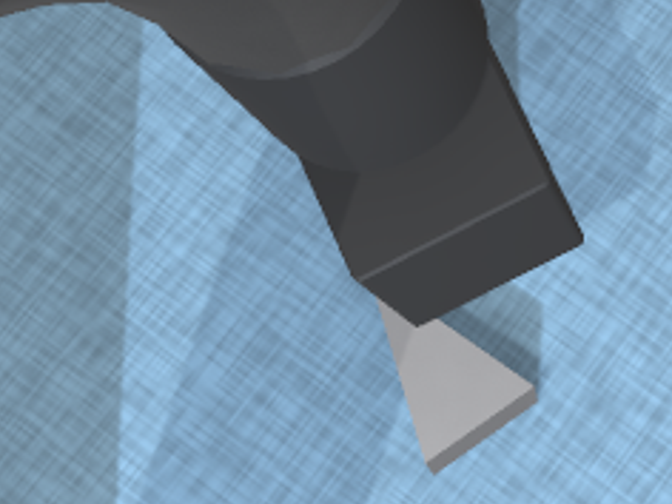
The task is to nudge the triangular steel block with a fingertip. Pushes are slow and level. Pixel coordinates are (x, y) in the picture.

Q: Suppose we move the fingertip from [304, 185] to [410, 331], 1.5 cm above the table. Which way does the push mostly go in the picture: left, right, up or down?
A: down

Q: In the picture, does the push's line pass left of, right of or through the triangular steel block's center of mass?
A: Through it

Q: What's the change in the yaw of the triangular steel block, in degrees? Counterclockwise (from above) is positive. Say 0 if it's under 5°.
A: 0
